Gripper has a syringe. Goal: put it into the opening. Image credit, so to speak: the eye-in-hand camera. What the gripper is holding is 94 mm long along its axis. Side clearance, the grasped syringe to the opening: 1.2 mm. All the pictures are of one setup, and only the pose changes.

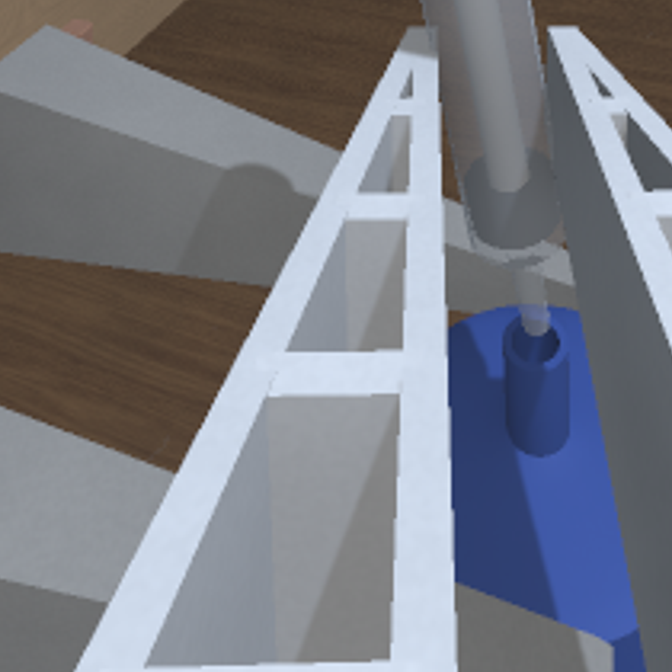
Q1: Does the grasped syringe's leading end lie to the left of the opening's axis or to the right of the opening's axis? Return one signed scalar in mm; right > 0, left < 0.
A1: +0.3

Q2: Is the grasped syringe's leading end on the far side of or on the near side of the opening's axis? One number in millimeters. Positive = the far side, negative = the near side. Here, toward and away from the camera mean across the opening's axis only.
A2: +1.3

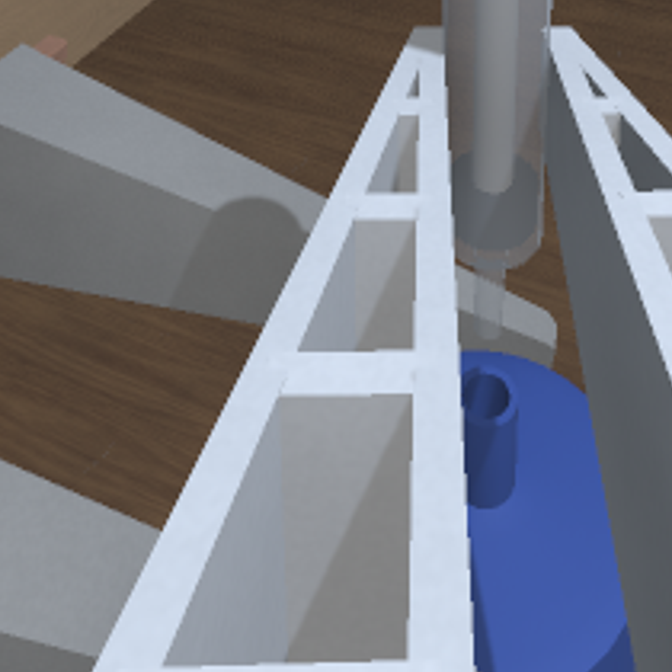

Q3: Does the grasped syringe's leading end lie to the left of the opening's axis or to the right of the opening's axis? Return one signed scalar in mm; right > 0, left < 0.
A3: 0.0

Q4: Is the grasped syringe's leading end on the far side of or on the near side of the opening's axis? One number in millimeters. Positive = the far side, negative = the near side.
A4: 0.0

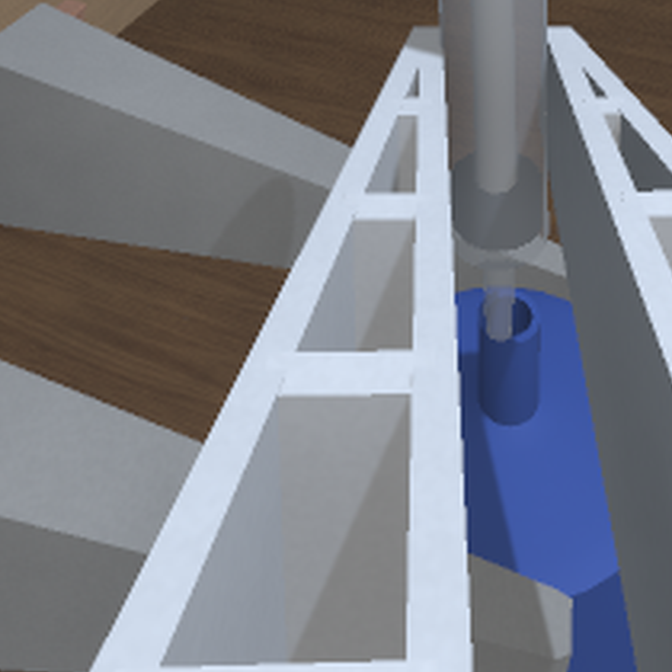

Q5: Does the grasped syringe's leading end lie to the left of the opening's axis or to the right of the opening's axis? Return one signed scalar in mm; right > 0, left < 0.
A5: -1.4

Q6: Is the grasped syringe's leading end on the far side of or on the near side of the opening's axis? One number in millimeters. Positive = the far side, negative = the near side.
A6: -4.5

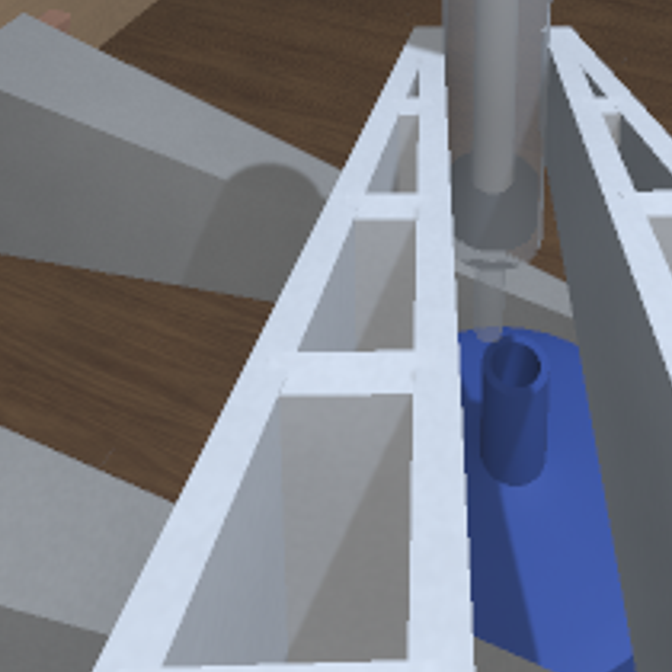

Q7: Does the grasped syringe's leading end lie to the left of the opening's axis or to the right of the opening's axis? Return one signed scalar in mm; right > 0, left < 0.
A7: -4.0

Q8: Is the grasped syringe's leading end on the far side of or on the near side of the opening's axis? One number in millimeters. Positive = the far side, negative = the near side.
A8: +3.9

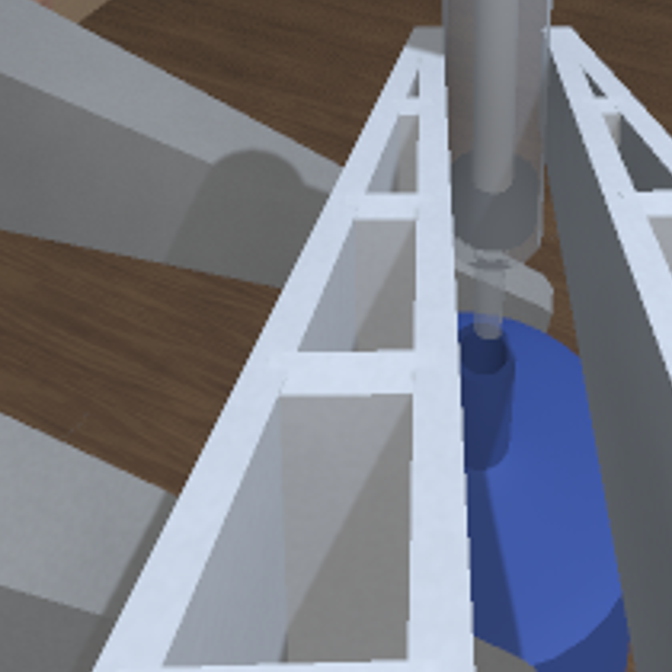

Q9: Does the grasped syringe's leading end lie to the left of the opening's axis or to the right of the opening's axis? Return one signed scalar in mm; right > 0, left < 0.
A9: +0.5

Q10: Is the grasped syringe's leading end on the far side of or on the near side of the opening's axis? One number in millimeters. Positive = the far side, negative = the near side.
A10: +3.3

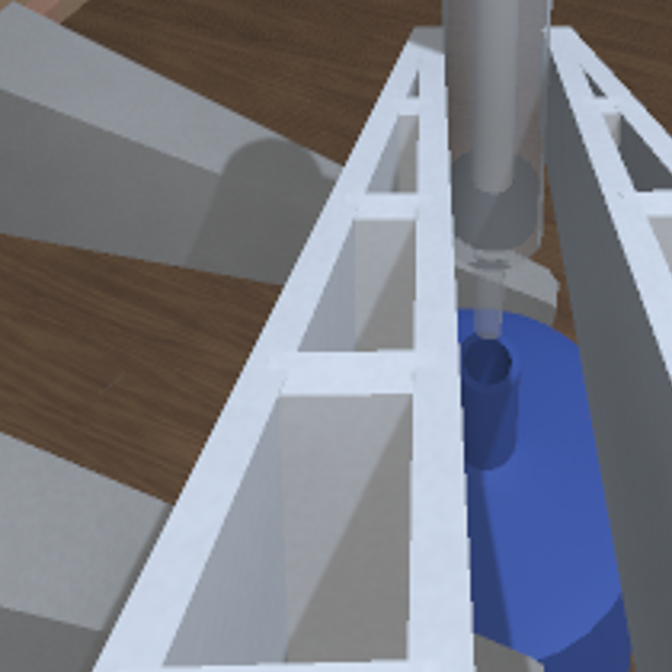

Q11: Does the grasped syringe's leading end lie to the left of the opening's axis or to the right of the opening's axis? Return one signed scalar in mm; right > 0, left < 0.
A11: -0.1

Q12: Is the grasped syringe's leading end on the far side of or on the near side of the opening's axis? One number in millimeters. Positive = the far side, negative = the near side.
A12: +0.7

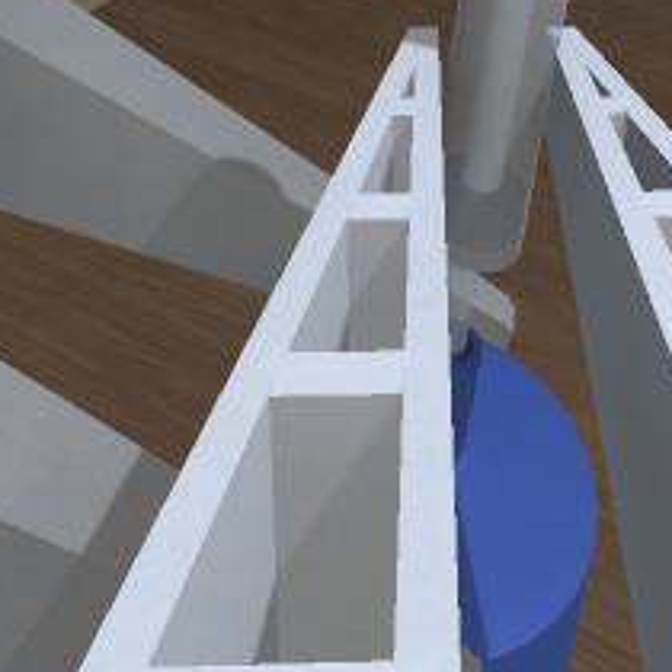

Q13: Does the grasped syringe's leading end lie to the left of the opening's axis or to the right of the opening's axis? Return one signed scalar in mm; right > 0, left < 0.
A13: +0.3

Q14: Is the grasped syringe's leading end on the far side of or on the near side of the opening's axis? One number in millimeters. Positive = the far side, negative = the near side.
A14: -0.2

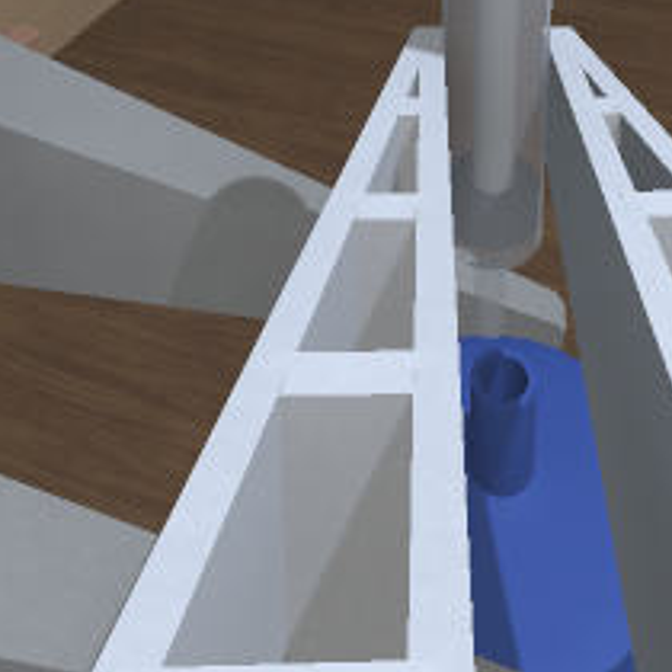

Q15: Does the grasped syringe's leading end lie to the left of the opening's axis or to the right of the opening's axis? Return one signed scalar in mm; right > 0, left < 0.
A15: -2.4

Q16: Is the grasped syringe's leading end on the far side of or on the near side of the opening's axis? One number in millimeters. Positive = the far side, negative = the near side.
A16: +3.9
